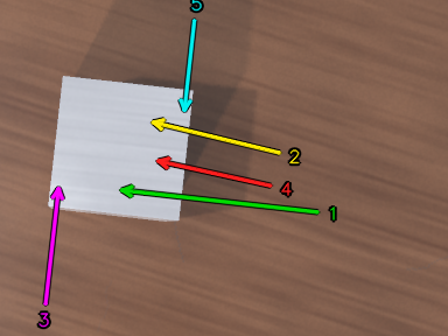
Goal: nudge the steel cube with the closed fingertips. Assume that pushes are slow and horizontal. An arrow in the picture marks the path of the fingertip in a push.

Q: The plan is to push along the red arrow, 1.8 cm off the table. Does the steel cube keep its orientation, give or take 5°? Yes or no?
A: Yes
